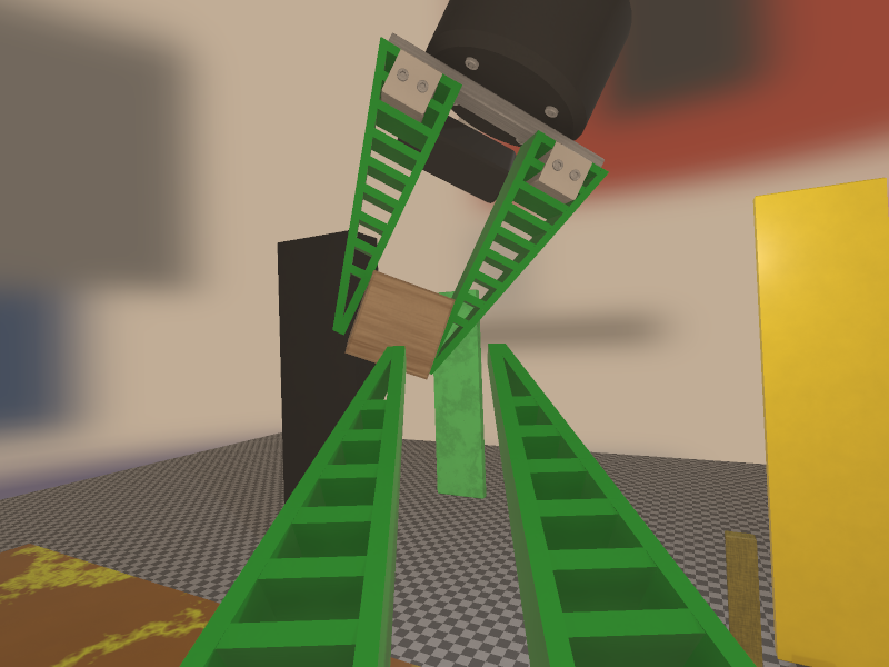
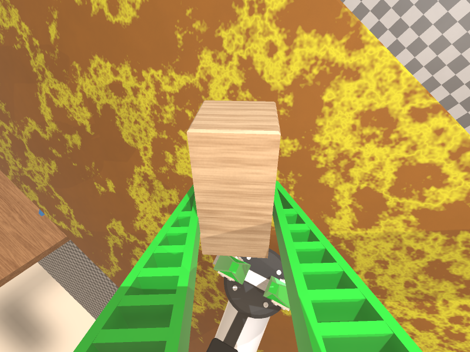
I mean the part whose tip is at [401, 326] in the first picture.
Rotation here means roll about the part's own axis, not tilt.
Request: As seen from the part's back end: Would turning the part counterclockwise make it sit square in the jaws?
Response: yes

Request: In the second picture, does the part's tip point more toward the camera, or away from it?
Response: away

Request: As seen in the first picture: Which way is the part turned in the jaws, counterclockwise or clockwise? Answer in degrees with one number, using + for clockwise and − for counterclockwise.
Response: -6

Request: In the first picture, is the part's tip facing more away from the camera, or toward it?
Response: toward
